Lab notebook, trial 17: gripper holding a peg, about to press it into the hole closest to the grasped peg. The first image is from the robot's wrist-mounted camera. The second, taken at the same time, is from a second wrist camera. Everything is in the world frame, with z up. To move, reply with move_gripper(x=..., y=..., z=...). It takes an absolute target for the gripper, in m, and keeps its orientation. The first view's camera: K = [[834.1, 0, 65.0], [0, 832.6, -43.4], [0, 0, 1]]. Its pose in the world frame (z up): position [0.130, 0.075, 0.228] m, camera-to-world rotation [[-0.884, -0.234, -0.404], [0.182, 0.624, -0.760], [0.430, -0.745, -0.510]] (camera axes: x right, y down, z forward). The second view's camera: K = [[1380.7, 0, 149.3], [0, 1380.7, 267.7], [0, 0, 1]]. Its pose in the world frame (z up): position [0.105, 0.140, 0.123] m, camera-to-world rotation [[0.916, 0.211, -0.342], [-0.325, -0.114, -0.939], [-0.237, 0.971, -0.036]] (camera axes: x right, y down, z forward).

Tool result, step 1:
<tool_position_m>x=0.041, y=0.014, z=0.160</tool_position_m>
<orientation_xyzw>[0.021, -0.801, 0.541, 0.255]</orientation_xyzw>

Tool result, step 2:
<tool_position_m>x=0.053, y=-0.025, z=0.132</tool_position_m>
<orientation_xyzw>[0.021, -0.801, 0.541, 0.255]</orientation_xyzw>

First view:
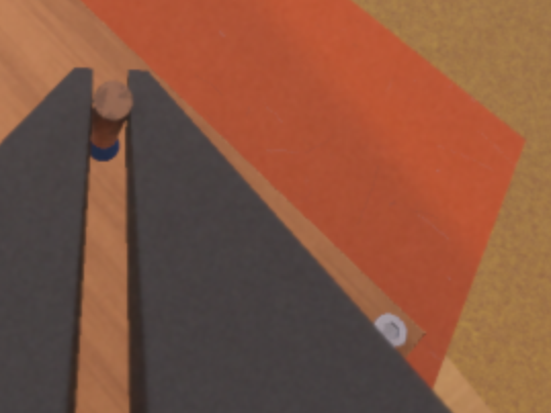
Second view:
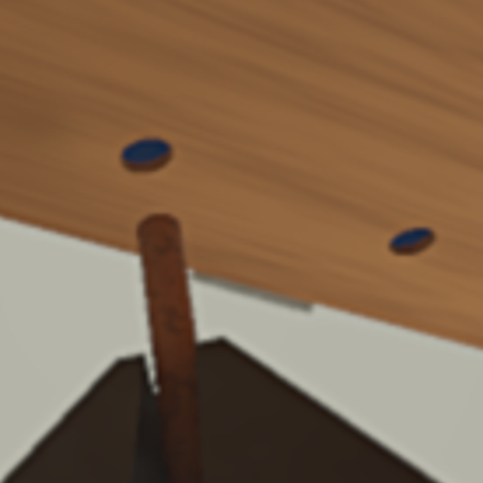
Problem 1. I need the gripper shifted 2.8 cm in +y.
move_gripper(x=0.053, y=0.003, z=0.132)
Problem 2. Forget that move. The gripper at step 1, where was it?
x=0.041, y=0.014, z=0.160
